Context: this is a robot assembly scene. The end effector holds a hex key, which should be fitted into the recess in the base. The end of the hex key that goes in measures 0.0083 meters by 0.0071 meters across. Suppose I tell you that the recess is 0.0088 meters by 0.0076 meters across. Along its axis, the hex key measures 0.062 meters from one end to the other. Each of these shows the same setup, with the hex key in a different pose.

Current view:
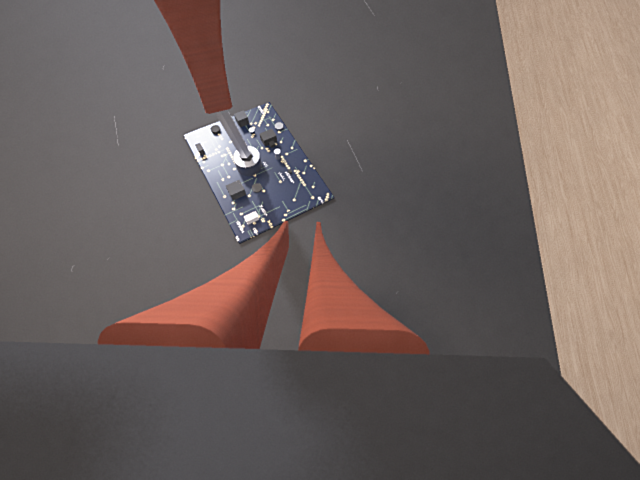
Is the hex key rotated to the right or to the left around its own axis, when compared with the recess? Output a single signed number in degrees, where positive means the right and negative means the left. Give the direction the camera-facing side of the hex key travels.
-8

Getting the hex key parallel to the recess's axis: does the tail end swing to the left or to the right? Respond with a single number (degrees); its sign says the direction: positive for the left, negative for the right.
-10

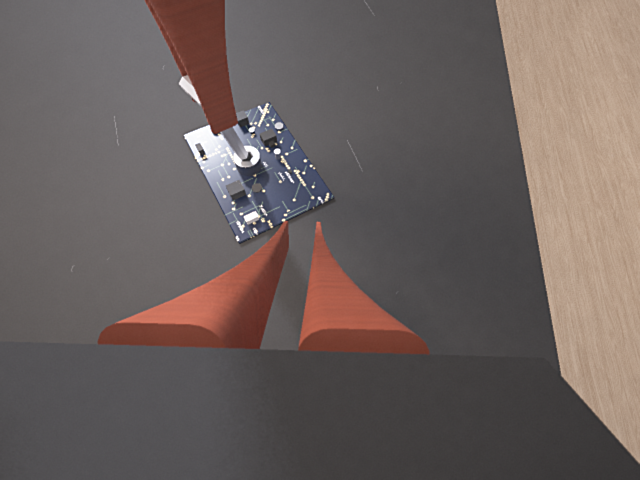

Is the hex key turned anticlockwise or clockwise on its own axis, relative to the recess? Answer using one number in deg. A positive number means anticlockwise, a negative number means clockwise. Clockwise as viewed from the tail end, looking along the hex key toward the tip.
+15

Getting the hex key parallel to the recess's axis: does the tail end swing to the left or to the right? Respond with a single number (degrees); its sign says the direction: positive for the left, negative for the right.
-8

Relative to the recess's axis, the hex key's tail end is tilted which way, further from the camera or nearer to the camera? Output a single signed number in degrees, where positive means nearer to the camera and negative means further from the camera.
+12

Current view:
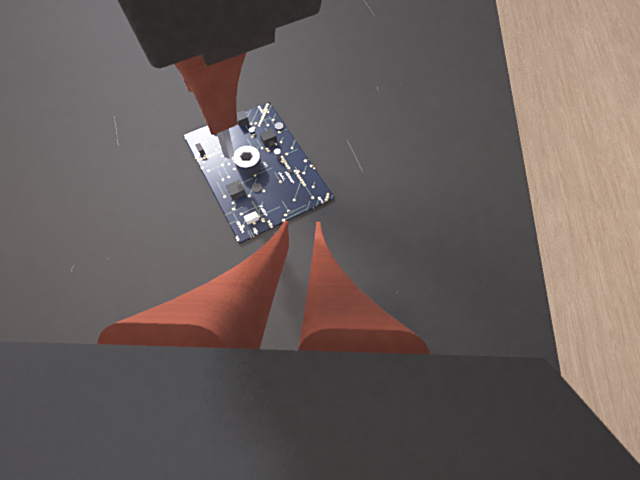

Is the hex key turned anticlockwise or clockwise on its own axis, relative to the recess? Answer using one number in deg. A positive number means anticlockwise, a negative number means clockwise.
-15

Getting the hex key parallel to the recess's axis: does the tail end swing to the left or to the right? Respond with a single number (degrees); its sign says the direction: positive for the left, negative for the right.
+2

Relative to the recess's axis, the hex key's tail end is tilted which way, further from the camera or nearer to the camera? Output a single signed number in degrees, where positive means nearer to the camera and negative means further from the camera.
+18

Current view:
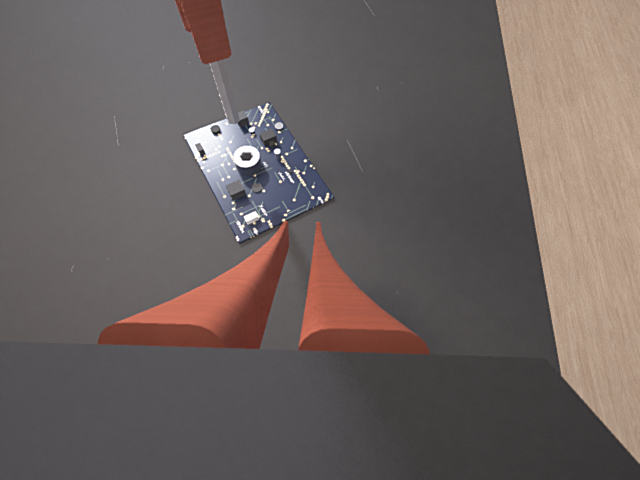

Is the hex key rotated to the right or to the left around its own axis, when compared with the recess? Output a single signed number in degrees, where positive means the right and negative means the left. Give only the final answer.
-7

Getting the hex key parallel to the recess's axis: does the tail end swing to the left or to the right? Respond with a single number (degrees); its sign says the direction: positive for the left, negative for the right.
0

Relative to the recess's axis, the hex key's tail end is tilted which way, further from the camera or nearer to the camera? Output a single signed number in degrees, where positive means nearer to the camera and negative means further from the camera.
0

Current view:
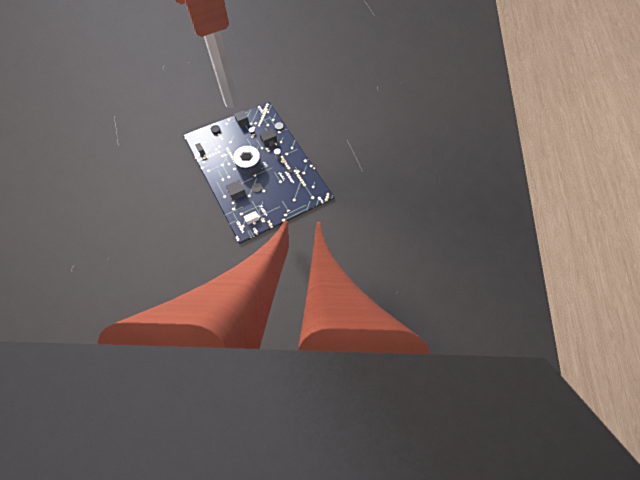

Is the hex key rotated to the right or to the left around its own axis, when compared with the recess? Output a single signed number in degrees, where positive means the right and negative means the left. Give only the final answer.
0

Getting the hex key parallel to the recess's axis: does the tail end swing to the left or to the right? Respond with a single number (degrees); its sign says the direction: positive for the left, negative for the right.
0

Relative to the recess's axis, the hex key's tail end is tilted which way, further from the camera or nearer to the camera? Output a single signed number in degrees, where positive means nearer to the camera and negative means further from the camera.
0

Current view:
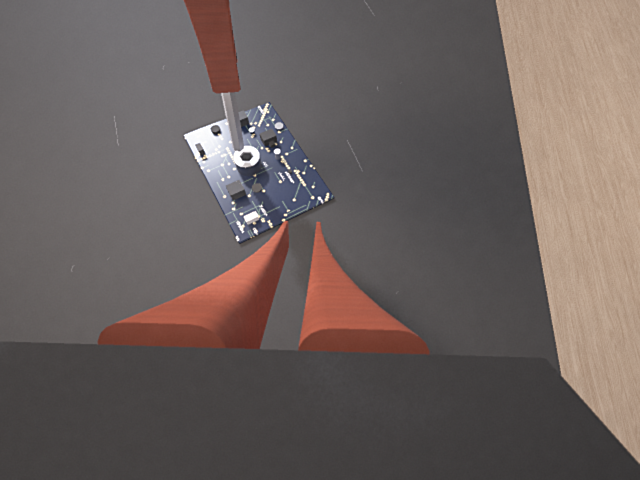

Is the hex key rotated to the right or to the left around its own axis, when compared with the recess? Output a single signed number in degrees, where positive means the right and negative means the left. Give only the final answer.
-3

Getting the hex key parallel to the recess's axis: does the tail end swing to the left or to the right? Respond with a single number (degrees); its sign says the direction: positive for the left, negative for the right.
+5

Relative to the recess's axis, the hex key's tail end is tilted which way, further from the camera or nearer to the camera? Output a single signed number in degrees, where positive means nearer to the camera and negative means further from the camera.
-8

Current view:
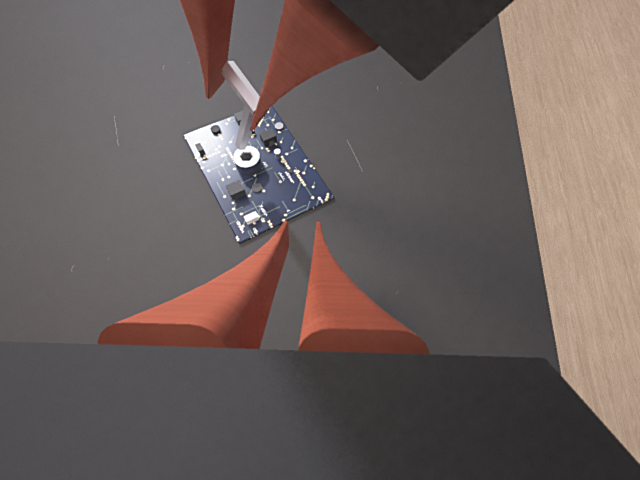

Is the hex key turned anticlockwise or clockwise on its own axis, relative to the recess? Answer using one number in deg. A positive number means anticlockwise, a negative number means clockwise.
+13

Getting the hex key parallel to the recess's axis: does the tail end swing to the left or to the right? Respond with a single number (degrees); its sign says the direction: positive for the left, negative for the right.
+11

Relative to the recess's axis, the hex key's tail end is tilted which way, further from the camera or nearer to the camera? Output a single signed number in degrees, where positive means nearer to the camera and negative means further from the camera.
+24

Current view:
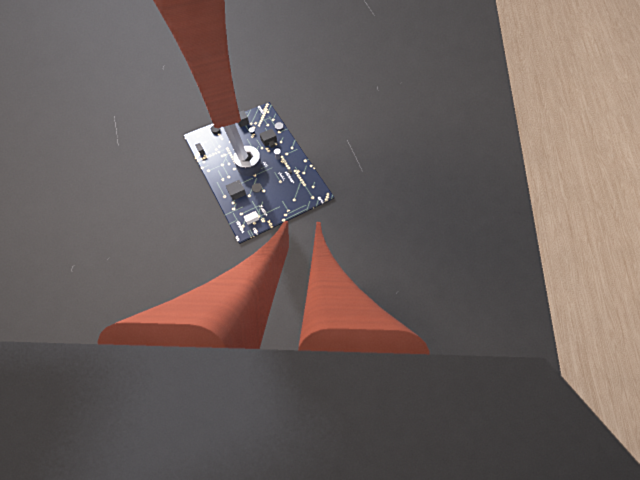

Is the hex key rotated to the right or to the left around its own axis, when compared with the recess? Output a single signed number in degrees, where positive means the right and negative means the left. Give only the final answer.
-3

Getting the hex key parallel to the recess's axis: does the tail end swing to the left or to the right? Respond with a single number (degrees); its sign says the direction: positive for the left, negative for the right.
-4

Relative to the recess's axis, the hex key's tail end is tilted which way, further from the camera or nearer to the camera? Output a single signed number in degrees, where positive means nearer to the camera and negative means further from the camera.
+8
